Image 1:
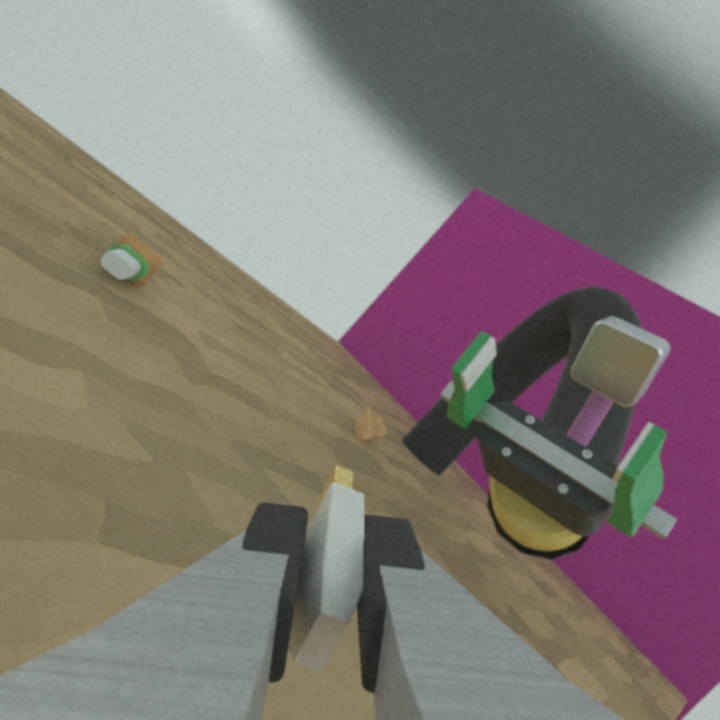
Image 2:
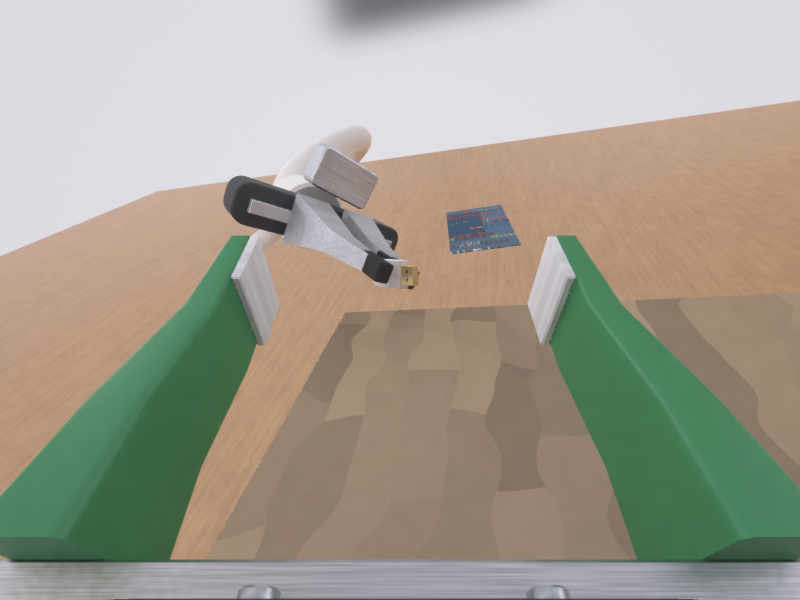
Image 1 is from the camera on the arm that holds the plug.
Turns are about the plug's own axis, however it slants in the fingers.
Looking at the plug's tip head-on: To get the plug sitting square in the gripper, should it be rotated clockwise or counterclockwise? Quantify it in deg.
Clockwise, 17 degrees
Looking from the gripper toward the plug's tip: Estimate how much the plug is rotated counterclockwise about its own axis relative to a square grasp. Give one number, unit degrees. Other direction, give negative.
-17
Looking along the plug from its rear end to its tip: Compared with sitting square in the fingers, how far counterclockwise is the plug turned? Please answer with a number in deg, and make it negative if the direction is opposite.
-17
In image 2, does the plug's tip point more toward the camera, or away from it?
Toward
